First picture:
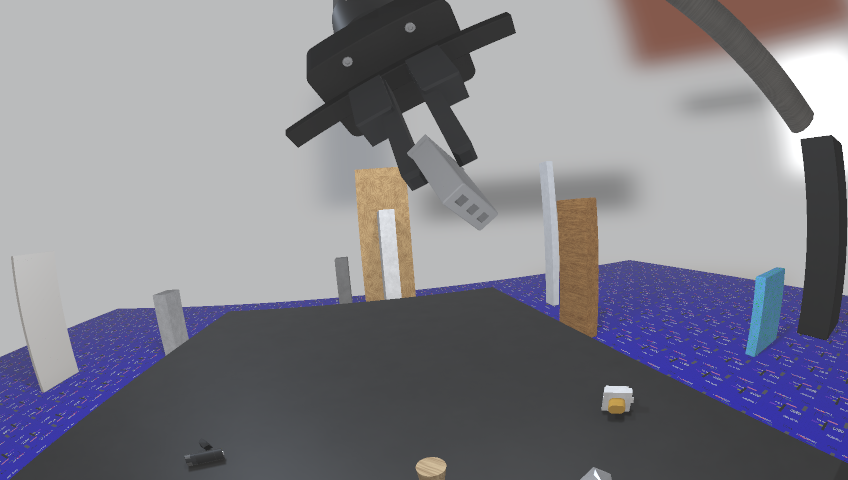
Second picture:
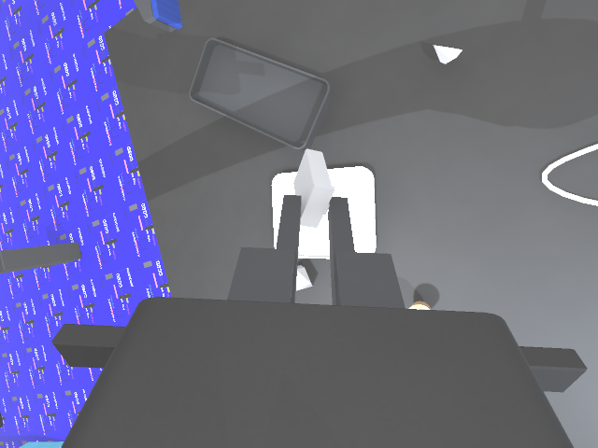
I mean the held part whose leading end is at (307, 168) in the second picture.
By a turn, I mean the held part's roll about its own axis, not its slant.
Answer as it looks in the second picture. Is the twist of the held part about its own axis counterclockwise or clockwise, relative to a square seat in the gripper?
clockwise
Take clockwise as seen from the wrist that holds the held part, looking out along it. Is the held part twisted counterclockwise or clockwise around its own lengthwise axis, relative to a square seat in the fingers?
clockwise
